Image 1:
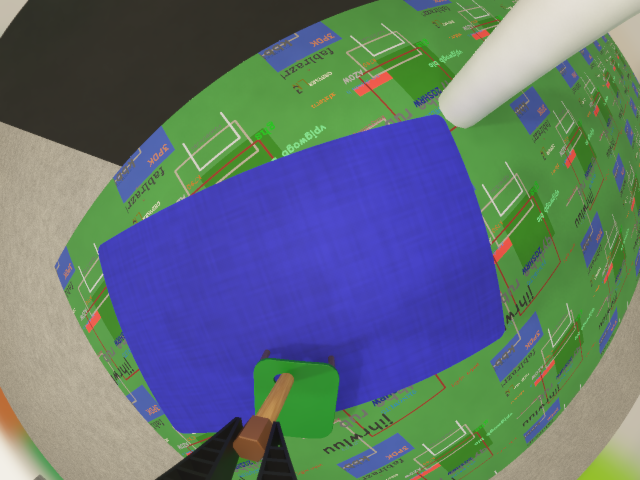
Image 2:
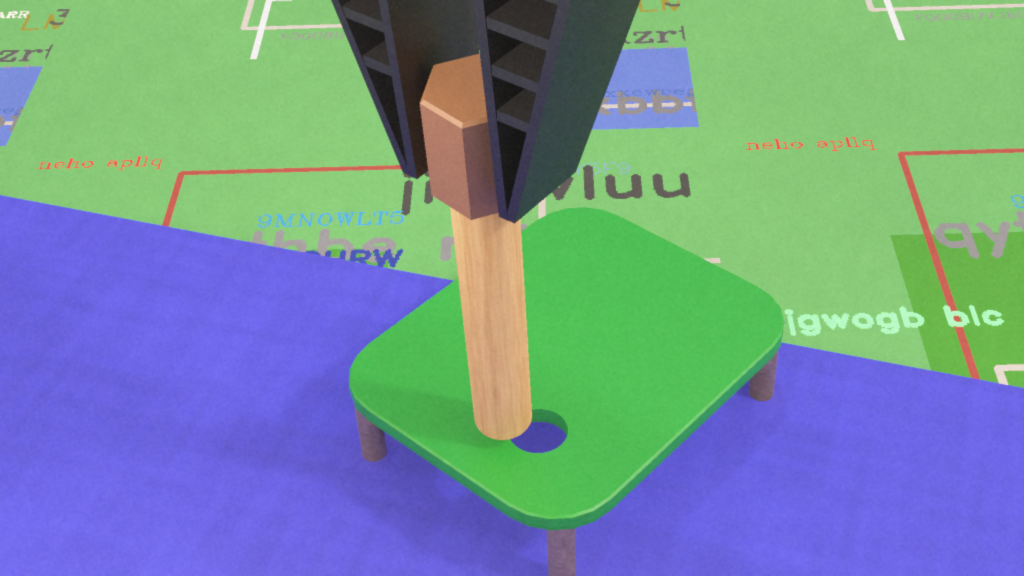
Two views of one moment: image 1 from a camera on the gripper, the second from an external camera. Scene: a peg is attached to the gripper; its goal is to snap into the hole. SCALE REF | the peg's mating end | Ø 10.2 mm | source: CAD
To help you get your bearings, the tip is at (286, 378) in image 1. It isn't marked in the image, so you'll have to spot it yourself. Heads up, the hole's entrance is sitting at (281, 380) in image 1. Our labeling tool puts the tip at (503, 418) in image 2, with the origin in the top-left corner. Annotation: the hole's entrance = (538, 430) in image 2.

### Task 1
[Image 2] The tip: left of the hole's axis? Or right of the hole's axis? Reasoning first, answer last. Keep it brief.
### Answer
Tip at (503, 418), hole at (538, 430)
Gap along the axis ≈ 3.5 mm
Pushed straight in, it lands at (504, 432)
Its miss has a component of 33.9 px left
Scale that way ≈ 5.6 px/mm
Offset = 33.9 / 5.6 = 6.1 mm
Answer: left

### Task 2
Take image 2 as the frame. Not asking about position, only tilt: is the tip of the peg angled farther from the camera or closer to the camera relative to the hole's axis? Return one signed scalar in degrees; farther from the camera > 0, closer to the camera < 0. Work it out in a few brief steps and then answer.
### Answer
Tip at (503, 418)
50 mm back along its center line: (486, 227)
If it were straight, that would be at (488, 194)
The difference has a component of 29.6 px closer to the camera
At about 4.1 px/mm, that's 29.6 / 4.1 = 7.2 mm
Its back end leans asin(7.2 / 50) = 8° that way, so its tip points farther from the camera
Answer: 8

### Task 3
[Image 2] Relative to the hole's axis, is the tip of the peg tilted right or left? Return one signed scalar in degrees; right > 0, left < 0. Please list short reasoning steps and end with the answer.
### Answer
Tip at (503, 418)
50 mm back along its center line: (486, 227)
If it were straight, that would be at (488, 194)
The difference has a component of 3.4 px left
At about 6.6 px/mm, that's 3.4 / 6.6 = 0.5 mm
Its back end leans asin(0.5 / 50) = 1° that way, so its tip points right
Answer: 1
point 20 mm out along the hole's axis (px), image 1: (276, 396)
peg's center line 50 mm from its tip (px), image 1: (266, 417)
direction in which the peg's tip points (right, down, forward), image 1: [0.08, 0.12, 0.99]
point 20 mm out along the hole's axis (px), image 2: (534, 350)
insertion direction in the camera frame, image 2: [0.04, 0.74, 0.67]
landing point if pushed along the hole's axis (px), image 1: (287, 376)

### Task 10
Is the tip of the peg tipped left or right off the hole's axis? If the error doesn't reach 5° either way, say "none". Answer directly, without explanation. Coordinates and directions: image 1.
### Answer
right

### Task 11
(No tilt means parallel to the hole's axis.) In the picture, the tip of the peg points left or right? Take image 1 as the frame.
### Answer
right

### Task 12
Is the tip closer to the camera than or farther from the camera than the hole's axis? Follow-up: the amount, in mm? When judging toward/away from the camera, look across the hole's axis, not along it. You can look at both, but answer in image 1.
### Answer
closer, 4.9 mm

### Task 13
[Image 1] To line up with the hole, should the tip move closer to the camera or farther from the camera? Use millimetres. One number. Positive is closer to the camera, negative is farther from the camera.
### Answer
-4.9
